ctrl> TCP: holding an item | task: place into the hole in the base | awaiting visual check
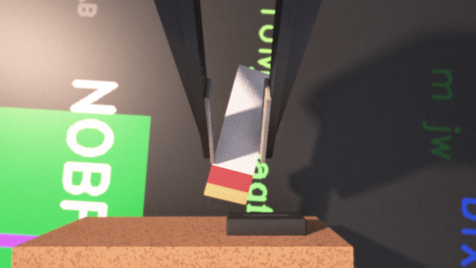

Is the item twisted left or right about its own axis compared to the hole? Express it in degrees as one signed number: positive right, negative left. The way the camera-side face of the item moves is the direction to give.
+11
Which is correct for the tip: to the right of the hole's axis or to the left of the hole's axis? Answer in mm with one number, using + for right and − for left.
-13.3
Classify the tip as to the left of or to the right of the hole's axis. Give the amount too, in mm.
left, 13.3 mm
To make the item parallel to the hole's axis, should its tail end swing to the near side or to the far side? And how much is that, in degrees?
near side, 1°
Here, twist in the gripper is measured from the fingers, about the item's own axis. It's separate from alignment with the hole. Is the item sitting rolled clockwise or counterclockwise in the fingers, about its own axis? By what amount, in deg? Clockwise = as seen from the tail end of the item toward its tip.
counterclockwise, 11°
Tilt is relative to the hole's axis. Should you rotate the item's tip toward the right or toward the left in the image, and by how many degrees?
Toward the right, 15°
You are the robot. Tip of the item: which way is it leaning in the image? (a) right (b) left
b
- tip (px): (224, 199)
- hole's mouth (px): (265, 215)
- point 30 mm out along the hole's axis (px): (264, 125)
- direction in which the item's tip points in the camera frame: [-0.26, 0.96, -0.08]
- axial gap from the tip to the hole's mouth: 5.4 mm
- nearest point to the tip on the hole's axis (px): (264, 198)
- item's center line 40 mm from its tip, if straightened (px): (225, 79)
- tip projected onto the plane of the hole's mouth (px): (224, 216)
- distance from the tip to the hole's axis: 13.4 mm
